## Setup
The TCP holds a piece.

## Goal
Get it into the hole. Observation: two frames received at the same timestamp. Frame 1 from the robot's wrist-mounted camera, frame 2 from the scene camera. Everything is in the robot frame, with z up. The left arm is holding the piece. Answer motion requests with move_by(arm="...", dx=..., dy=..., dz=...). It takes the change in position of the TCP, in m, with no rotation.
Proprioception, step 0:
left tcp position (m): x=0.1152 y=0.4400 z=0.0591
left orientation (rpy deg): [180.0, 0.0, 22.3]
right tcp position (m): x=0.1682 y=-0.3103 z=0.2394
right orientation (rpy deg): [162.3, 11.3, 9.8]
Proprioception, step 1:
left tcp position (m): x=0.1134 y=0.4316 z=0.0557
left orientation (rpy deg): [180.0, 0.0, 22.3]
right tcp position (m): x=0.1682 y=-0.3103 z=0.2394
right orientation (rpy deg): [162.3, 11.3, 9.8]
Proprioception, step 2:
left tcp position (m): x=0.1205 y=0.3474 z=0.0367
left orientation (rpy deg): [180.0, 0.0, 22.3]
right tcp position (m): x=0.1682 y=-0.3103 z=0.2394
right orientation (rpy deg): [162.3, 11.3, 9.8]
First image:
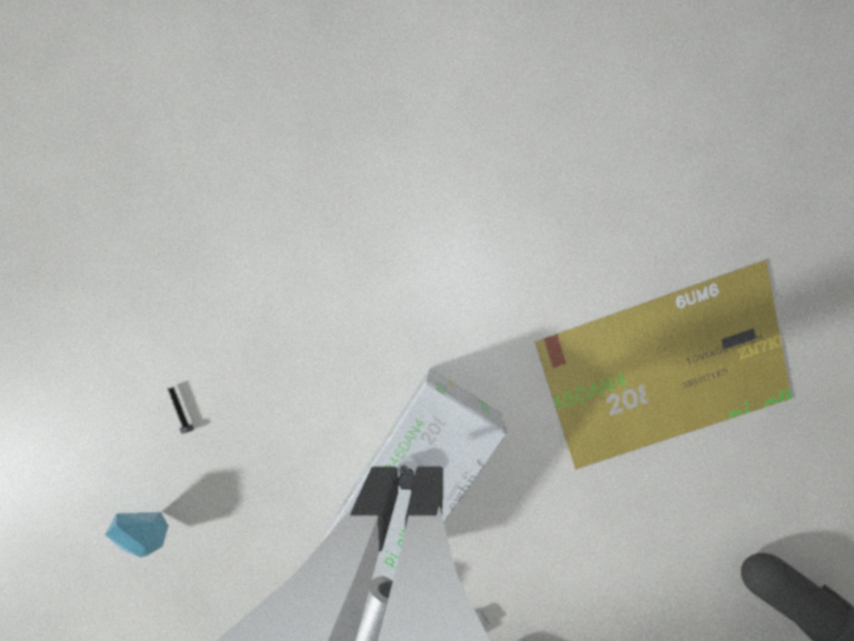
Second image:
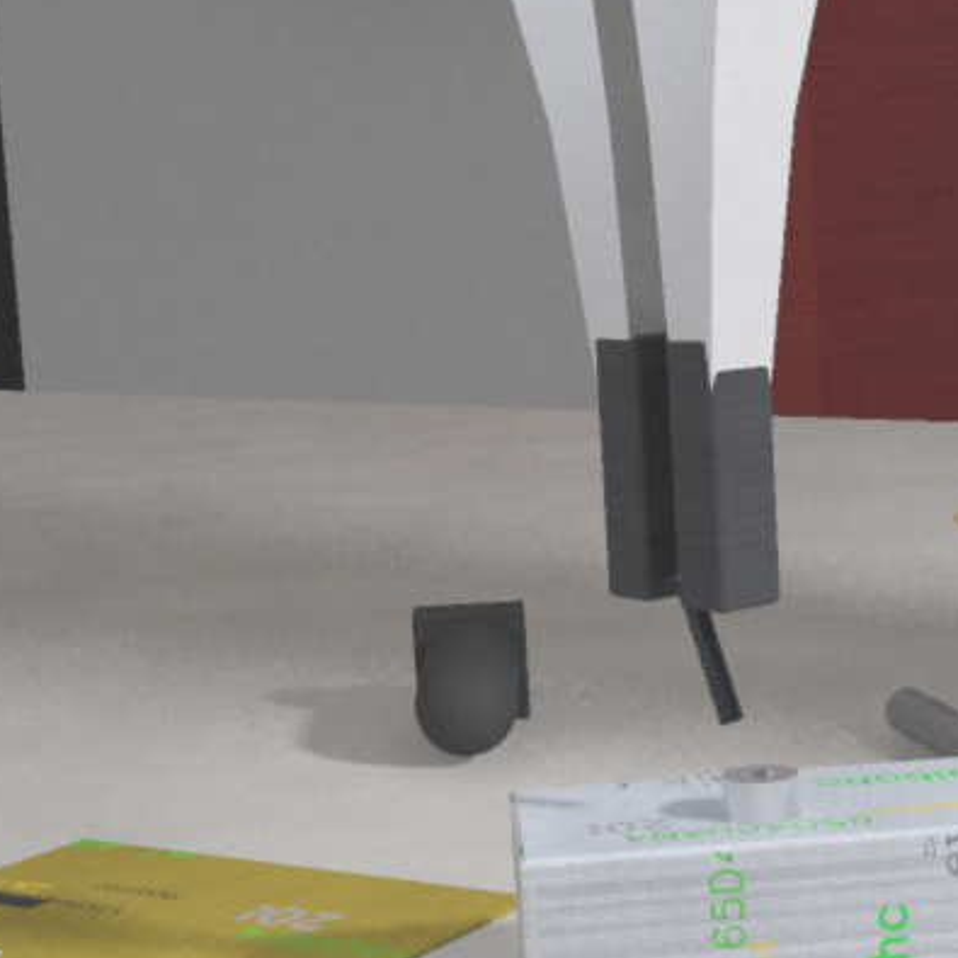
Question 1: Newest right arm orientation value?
[162.3, 11.3, 9.8]
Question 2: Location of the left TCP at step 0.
x=0.1152 y=0.4400 z=0.0591
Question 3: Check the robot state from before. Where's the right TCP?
x=0.1682 y=-0.3103 z=0.2394
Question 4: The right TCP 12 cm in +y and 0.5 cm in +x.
move_by(arm="right", dx=0.0050, dy=0.1200, dz=0.0000)
